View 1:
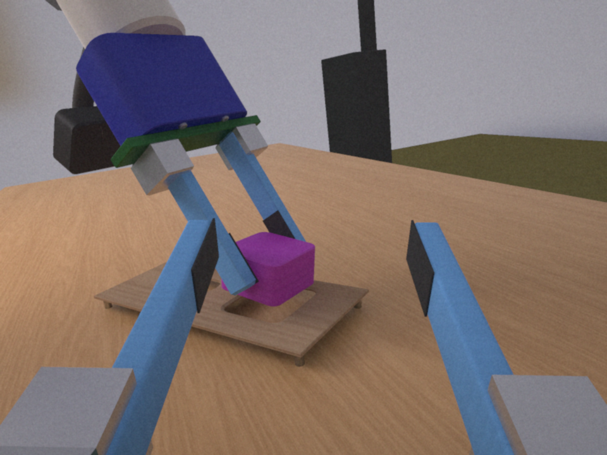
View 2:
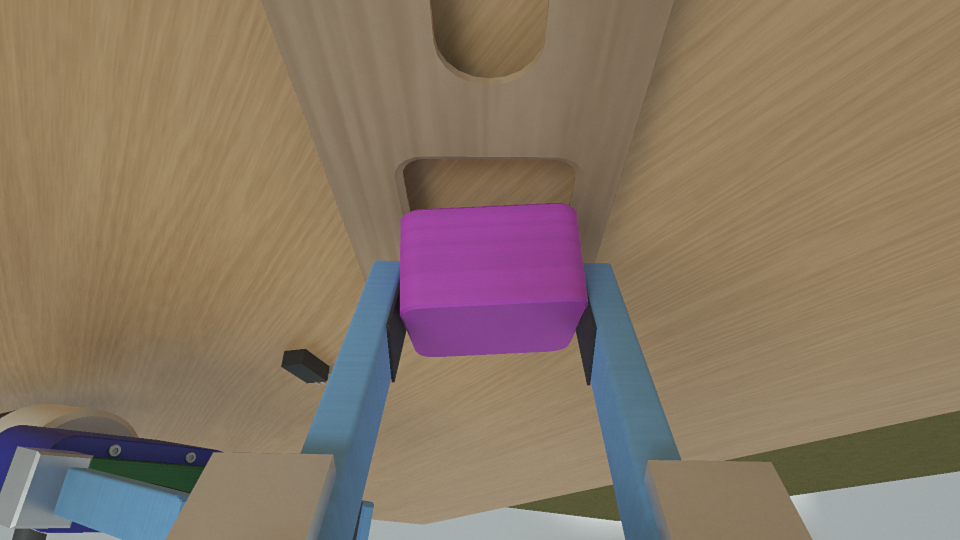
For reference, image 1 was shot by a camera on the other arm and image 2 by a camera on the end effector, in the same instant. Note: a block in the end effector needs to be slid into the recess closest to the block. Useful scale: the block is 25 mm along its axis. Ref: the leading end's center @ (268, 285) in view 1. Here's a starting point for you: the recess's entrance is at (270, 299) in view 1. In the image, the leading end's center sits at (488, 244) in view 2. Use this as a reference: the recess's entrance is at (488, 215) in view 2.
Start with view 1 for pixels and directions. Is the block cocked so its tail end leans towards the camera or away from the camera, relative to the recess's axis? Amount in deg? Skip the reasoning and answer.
towards, 2°

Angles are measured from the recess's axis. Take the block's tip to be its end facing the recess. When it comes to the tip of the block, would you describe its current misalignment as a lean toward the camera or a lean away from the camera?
Away

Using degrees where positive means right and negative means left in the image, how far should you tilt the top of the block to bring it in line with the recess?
-8°

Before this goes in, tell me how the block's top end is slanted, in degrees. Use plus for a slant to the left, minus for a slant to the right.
-8°

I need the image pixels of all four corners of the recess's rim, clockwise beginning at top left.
(219, 308), (264, 279), (319, 289), (277, 323)

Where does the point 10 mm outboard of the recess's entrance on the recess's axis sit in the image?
(268, 284)

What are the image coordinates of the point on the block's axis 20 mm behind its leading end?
(268, 254)

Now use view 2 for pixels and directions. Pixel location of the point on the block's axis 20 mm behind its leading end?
(492, 314)

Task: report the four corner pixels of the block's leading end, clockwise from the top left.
(400, 210), (576, 201), (556, 270), (419, 277)

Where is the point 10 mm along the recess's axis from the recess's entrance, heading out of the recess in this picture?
(488, 245)

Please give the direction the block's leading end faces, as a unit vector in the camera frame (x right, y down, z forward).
[-0.05, -0.92, 0.39]

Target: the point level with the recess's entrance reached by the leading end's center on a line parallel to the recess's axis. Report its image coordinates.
(488, 215)

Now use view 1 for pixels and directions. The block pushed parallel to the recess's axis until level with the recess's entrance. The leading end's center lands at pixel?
(270, 299)
